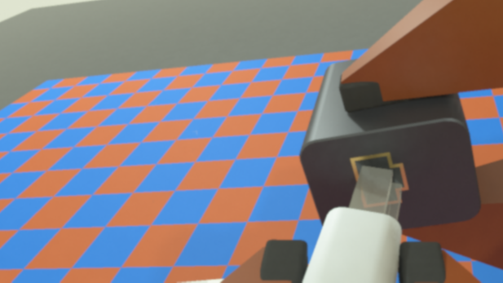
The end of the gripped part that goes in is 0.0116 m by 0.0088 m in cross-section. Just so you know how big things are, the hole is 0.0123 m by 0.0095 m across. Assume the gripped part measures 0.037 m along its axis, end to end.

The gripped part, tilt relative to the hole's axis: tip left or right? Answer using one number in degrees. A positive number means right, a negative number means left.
8
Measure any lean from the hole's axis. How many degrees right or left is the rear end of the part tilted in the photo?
8° left.
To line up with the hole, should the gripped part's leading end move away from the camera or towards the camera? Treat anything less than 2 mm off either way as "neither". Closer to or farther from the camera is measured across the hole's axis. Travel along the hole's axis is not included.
neither
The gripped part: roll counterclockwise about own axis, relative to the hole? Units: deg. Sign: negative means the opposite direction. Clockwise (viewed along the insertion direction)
-15
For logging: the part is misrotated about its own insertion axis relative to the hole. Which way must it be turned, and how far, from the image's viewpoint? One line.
counterclockwise 15 degrees
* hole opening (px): (376, 180)
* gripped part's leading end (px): (376, 188)
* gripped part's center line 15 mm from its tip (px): (363, 239)
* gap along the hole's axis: 2.5 mm
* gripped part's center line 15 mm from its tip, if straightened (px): (374, 239)
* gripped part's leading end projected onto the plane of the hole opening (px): (376, 181)
